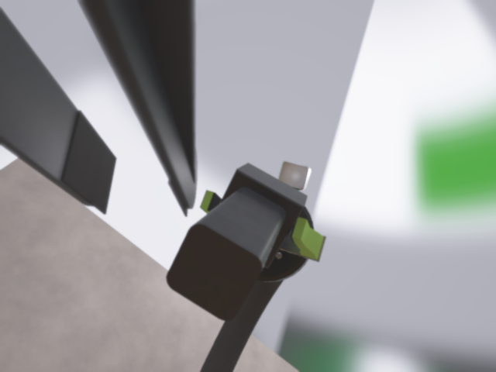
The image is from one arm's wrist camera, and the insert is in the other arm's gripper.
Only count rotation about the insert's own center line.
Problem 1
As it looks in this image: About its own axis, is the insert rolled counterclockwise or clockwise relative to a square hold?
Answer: clockwise
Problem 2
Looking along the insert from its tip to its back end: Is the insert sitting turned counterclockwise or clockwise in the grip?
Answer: clockwise
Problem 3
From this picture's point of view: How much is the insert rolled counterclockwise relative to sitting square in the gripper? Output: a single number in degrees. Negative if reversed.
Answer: -15.4
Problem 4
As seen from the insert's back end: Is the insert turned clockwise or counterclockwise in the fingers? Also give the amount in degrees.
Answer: counterclockwise, 15.4 deg
